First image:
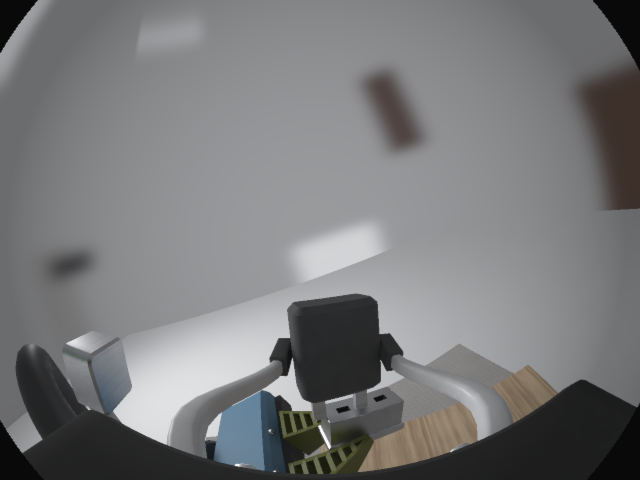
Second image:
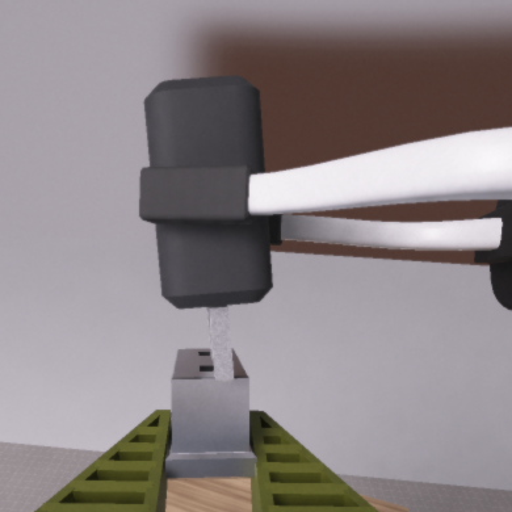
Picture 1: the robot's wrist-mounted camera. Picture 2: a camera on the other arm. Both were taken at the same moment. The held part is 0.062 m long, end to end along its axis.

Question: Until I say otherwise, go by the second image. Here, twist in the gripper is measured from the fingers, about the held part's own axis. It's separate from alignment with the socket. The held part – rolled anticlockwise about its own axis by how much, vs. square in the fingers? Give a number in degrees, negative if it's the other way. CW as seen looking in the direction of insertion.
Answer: 17
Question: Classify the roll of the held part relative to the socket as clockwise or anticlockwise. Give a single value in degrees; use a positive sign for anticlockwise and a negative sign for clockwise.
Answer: 0
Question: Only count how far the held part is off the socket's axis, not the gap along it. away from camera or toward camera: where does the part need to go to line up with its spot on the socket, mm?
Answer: away from camera, 13.4 mm
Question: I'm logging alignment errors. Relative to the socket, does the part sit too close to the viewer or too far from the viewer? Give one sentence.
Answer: It sits too close to the viewer.
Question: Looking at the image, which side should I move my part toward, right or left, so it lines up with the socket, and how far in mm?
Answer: Left, 3.5 mm
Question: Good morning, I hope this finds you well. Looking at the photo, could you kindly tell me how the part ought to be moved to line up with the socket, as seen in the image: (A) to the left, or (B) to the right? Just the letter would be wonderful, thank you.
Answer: A
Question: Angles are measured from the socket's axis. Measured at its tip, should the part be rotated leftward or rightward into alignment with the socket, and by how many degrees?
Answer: Leftward, 4°
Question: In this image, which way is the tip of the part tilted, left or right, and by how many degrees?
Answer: Right, 4 degrees
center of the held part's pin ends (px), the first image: [340, 413]
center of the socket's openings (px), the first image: [362, 404]
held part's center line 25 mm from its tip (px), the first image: [337, 373]
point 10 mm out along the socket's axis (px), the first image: [362, 390]
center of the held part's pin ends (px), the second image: [221, 368]
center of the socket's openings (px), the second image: [207, 360]
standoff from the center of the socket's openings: 0.5 mm
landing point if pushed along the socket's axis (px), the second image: [221, 370]
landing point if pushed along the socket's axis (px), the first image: [340, 413]
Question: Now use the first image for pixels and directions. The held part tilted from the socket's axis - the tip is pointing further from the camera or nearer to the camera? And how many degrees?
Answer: nearer, 3°
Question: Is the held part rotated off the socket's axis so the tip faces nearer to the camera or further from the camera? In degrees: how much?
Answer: nearer, 3°
